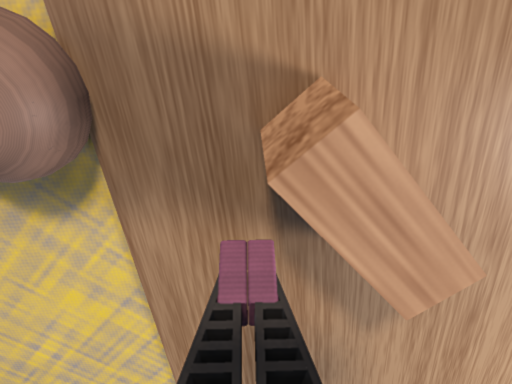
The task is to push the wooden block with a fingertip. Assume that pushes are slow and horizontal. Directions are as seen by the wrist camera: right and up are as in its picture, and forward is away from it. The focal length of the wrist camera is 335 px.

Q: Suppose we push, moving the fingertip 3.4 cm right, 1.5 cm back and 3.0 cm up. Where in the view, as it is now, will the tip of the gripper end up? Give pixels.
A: (348, 171)

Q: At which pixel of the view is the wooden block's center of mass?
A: (363, 196)

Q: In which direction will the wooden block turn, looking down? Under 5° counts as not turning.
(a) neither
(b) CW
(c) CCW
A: b

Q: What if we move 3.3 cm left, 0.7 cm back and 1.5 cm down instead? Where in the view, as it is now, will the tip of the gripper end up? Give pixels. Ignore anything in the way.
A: (154, 299)

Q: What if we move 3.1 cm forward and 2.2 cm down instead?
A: (248, 289)
